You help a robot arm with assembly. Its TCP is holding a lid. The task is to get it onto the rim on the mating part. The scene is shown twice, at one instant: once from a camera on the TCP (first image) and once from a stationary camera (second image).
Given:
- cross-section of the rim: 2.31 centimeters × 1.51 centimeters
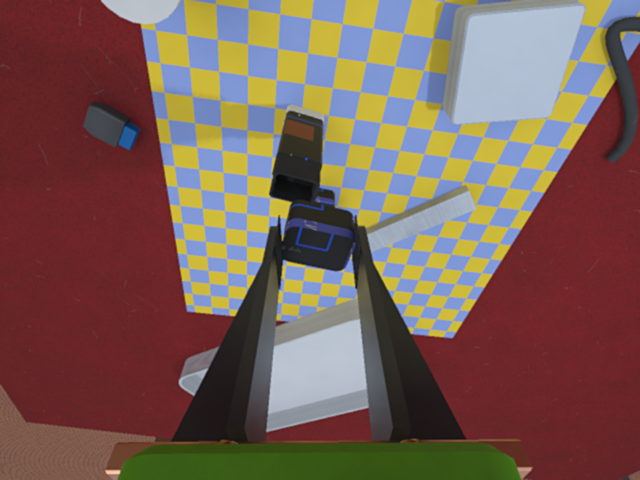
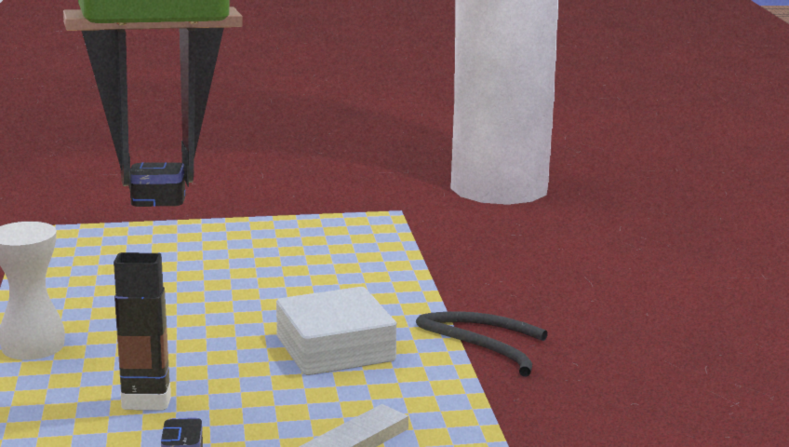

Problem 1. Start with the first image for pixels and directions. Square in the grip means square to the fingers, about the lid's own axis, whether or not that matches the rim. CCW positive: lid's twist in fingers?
-14.3°
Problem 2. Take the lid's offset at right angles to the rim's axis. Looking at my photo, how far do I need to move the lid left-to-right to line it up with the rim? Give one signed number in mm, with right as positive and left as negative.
-12 mm
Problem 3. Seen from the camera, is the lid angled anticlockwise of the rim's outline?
Yes
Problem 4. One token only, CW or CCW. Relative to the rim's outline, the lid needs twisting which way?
CW
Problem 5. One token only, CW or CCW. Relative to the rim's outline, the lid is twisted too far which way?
CCW
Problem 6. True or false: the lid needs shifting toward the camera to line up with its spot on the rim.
False
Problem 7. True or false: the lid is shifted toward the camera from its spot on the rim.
True
